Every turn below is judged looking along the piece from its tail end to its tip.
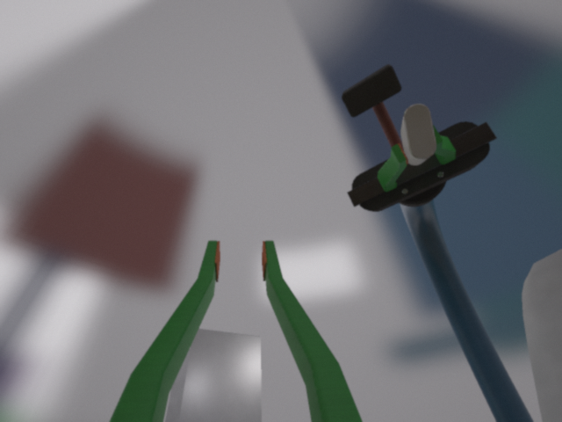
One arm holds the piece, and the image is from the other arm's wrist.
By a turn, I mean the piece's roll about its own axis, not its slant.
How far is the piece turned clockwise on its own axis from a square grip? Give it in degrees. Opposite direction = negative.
-16
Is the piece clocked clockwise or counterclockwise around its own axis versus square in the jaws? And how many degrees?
16° counterclockwise
